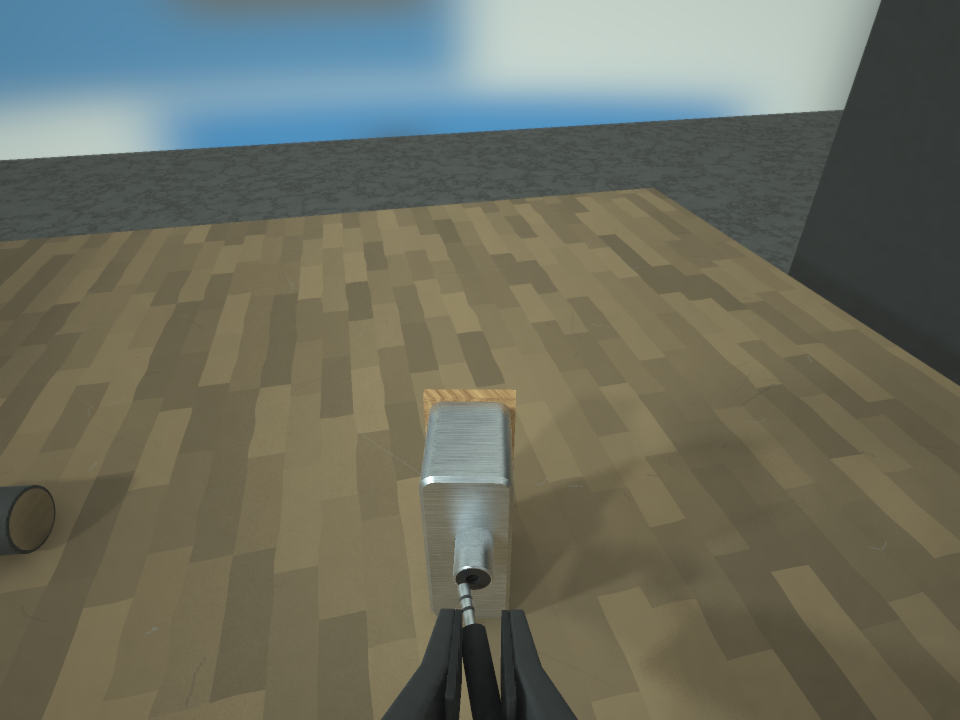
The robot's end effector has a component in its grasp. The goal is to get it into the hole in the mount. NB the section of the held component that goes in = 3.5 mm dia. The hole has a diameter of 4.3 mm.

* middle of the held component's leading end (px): (463, 585)
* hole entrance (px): (473, 579)
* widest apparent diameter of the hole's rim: 15 px
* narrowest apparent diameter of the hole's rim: 9 px
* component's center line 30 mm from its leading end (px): (484, 695)
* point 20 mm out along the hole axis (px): (471, 649)
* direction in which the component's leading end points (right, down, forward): [-0.19, -0.53, 0.83]
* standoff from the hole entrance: 1.9 mm
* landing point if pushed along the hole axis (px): (463, 579)
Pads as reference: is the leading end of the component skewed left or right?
left
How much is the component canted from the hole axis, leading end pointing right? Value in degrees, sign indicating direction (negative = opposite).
-12
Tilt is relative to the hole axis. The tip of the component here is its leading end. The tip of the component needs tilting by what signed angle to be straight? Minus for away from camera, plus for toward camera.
+3°
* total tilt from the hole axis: 12°
